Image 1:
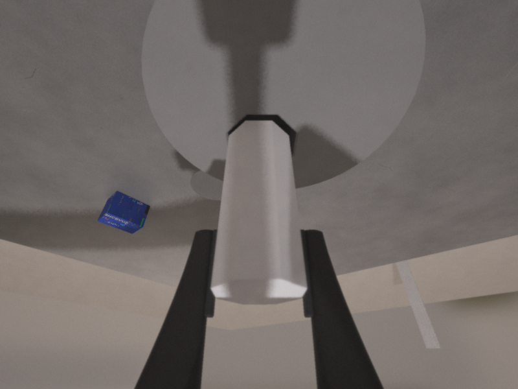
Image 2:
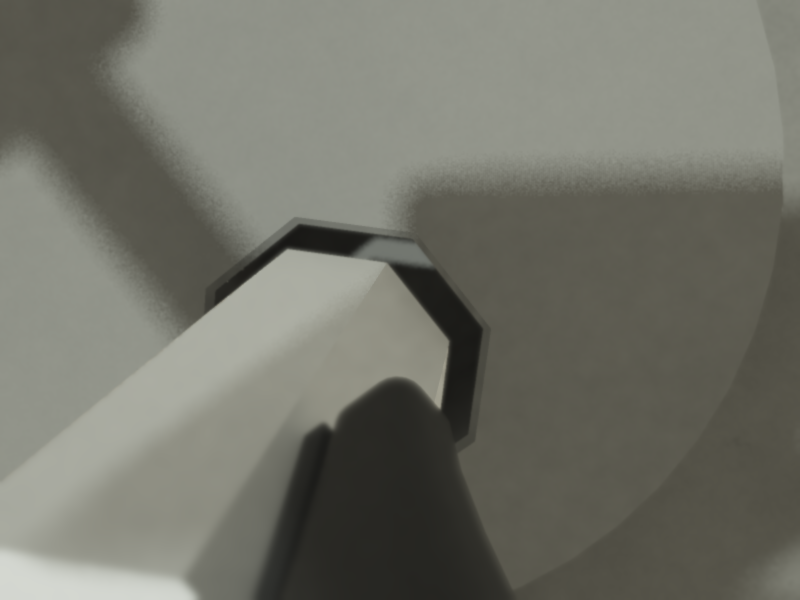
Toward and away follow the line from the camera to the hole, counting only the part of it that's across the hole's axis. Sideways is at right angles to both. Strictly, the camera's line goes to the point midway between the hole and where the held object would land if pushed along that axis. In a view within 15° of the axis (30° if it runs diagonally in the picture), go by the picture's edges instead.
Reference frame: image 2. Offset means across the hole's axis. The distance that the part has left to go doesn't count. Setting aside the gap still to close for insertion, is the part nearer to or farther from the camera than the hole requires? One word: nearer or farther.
farther

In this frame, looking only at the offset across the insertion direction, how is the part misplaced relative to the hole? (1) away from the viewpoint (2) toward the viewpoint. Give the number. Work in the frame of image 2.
1

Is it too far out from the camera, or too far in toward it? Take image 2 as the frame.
Too far out from the camera, 1.2 mm.

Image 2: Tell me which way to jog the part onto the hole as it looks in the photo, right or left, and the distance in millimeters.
Right, 1.2 millimeters
